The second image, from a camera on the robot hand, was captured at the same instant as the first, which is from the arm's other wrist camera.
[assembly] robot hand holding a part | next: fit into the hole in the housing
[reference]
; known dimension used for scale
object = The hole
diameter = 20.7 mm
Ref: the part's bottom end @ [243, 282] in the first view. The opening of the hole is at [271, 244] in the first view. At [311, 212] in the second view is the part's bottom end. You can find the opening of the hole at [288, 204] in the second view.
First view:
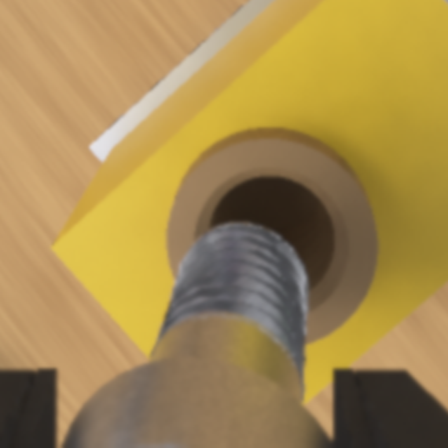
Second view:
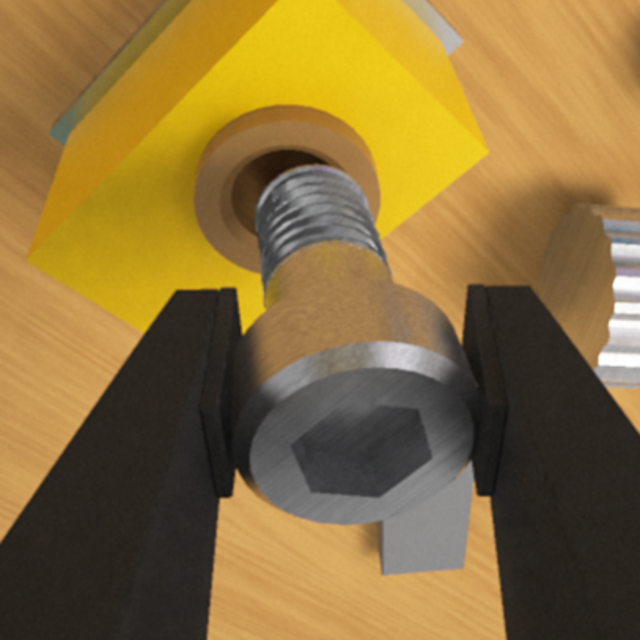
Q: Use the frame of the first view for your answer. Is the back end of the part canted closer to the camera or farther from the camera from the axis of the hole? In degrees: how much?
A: Farther, 3.2°

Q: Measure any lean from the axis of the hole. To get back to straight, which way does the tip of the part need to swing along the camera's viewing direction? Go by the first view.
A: Away from the camera

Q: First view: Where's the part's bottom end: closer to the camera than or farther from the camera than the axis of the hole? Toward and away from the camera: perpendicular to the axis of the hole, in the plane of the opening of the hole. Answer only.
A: Farther

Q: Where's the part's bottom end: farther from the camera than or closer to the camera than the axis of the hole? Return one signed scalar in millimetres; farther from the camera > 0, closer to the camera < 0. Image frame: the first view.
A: 3.0

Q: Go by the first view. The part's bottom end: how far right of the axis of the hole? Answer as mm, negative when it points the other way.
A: -3.9

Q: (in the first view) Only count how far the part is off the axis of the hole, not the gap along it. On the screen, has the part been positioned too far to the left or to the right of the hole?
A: It has been positioned too far to the left.
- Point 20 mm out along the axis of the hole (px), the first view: [269, 311]
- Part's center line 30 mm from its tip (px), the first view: [216, 424]
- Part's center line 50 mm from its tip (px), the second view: [356, 421]
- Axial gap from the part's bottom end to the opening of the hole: 7.0 mm
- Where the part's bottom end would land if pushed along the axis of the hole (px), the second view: [309, 190]
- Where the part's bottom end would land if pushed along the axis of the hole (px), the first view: [245, 260]

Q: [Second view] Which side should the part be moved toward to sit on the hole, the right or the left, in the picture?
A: left

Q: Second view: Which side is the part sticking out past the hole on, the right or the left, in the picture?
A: right

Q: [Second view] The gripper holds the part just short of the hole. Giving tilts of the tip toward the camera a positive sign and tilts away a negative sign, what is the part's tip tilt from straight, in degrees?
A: -3.0°

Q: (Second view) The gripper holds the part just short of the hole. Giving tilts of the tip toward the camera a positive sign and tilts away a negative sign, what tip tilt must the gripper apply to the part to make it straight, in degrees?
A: +3.0°

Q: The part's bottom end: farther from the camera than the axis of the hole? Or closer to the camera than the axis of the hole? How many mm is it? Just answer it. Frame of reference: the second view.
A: Closer, 2.7 mm
